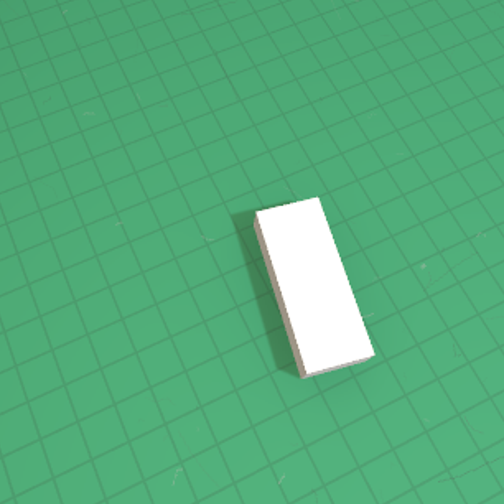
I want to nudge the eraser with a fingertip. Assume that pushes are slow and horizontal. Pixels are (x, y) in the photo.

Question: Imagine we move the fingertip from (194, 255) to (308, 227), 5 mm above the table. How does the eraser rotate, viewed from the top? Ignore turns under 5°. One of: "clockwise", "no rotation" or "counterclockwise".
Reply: clockwise

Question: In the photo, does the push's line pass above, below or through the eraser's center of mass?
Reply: Above it

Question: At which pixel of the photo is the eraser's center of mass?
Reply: (309, 285)

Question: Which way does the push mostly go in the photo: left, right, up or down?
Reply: right
